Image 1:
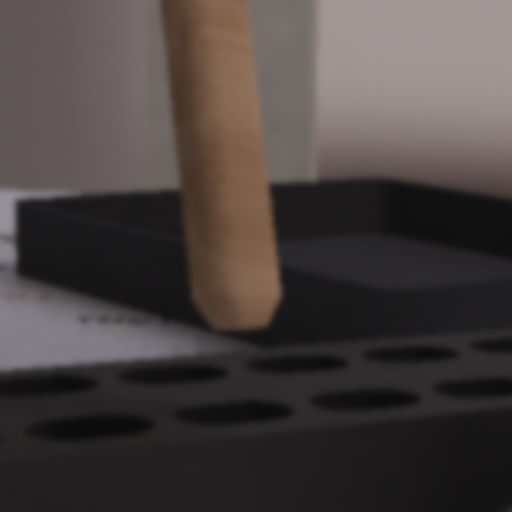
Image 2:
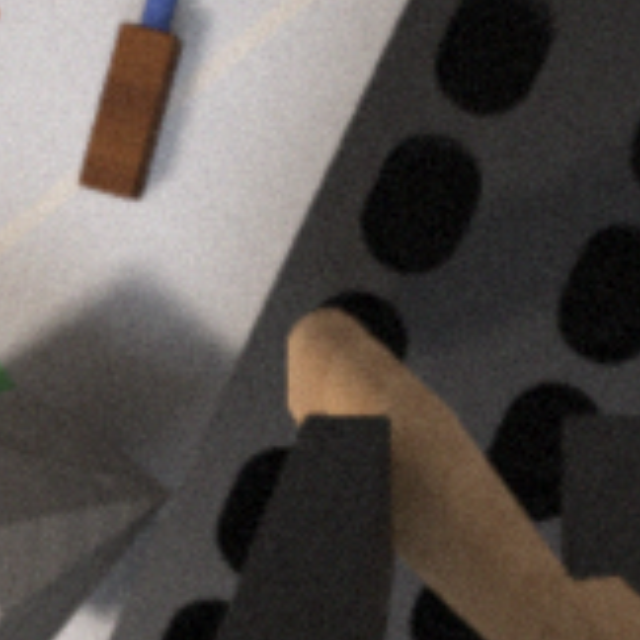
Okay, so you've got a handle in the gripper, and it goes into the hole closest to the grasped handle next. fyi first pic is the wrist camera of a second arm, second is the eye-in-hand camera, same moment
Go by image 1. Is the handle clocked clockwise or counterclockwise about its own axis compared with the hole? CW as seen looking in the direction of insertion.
counterclockwise
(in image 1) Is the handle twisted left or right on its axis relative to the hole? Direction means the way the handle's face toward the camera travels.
right
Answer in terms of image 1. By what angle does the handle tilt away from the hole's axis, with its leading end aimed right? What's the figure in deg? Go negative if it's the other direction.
6
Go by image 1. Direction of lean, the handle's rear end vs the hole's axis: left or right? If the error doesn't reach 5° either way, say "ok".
left
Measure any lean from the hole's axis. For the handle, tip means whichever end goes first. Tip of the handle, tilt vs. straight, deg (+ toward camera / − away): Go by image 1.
17°
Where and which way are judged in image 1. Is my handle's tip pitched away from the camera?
No.
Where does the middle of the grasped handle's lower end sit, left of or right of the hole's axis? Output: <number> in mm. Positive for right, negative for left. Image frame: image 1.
0.8
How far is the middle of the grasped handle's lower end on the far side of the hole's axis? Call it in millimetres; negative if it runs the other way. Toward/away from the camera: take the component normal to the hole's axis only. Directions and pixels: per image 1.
-1.6
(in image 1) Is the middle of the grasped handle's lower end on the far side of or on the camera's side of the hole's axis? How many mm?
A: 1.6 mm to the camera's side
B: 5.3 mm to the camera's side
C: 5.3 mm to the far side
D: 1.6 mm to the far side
A
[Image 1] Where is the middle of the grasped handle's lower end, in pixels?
(240, 327)
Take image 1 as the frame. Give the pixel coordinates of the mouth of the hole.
(234, 412)
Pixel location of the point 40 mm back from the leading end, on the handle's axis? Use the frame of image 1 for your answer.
(208, 45)
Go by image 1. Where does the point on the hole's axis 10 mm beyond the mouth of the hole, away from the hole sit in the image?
(234, 344)
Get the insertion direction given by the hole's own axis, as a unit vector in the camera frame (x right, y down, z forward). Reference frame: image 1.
[-0.05, 0.97, 0.23]
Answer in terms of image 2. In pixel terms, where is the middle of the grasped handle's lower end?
(320, 363)
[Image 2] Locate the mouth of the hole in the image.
(347, 361)
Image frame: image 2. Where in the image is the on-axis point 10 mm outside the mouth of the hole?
(338, 367)
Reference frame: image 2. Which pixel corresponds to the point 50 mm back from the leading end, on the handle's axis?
(422, 484)
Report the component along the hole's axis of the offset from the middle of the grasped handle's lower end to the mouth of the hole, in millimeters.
12.7 mm
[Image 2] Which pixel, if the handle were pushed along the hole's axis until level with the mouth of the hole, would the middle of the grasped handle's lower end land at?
(332, 356)
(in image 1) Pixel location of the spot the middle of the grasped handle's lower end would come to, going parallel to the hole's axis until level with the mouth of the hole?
(240, 415)
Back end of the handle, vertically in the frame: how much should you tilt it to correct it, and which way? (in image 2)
7°, up
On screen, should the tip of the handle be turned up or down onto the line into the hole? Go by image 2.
down
